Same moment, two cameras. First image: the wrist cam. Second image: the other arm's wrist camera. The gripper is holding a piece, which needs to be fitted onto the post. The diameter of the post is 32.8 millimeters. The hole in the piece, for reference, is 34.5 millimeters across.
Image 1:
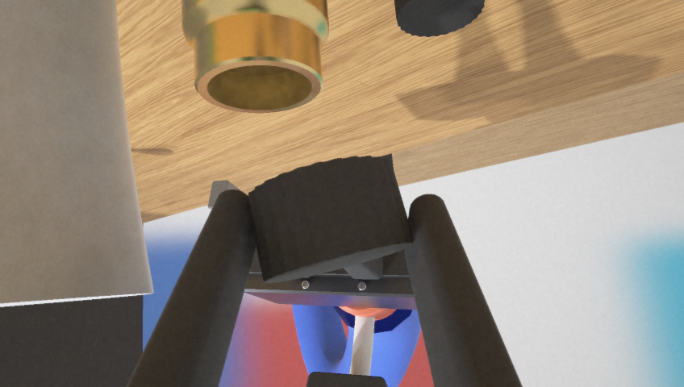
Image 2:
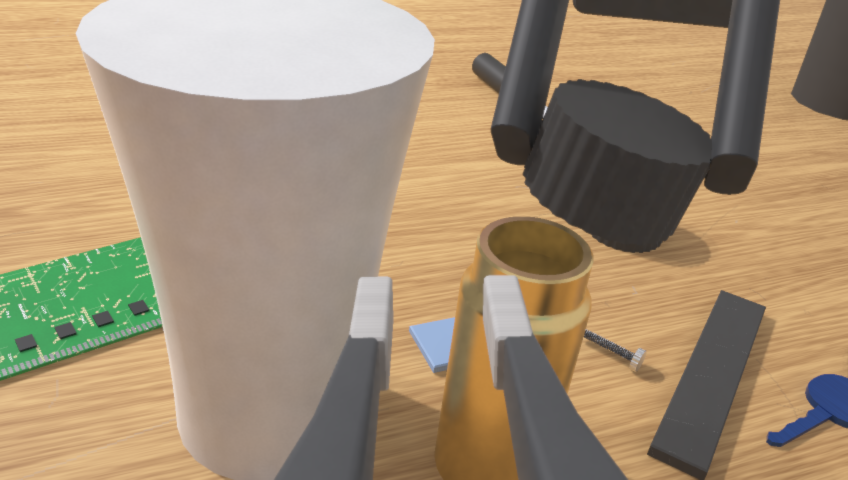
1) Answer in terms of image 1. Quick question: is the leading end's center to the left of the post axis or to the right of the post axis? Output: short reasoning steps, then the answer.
Leading end at (320, 184), post at (260, 90)
Gap along the axis ≈ 24.5 mm
Pushed straight on, it lands at (313, 99)
Its miss has a component of 52.0 px to the right
Scale that way ≈ 3.72 px/mm
Offset = 52.0 / 3.72 = 14.0 mm
Answer: right
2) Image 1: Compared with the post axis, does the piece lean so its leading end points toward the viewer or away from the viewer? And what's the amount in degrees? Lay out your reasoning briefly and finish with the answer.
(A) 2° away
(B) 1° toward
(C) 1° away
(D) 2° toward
If it were straight, the piece would be seen about 77° from end-on
It's seen about 75° from end-on
Its back end leans 77 - 75 = 2° toward the viewer, so its leading end points away from the viewer
Answer: A
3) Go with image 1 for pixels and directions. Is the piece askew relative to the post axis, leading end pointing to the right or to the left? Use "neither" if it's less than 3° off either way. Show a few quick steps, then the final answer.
Leading end at (320, 184)
20 mm back along its center line: (338, 256)
If it were straight, that would be at (325, 259)
The difference has a component of 12.5 px to the right
At about 3.84 px/mm, that's 12.5 / 3.84 = 3.3 mm
Its back end leans asin(3.3 / 20) = 9° that way, so its leading end points to the left
Answer: left
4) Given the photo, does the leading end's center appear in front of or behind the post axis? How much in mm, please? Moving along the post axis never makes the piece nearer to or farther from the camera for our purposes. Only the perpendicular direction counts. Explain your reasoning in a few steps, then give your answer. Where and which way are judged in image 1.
Image 1: leading end at (320, 184), post at (260, 90)
Image 2: leading end at (598, 196), post at (535, 246)
Let g be the gap along the axis, d the offset away from image 1's camera, and s the offset to the right in image 1
s ≈ 14.0 mm
In image 1 it looks 25.0 mm out along the axis: 0.91 g + 0.42 d - 0.03 s = 25.0
In image 2 it looks 15.4 mm out along the axis: 0.84 g - 0.53 d - 0.08 s = 15.4
Solving: g = 24.4 mm, d = 7.6 mm
Answer: 7.6 mm behind
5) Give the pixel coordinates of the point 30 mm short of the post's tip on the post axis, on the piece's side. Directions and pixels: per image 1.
(266, 203)
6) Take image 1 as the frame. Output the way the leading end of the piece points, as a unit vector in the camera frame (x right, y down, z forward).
[-0.25, -0.94, 0.23]
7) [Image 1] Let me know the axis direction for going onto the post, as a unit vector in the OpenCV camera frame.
[-0.08, -0.98, 0.20]
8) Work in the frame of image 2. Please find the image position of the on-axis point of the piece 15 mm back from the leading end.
(623, 144)
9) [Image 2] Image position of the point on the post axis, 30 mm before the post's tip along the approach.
(555, 150)
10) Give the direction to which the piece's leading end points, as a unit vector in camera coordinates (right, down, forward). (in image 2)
[-0.26, 0.79, 0.56]
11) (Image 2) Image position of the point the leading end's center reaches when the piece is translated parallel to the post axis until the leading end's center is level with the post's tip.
(578, 275)
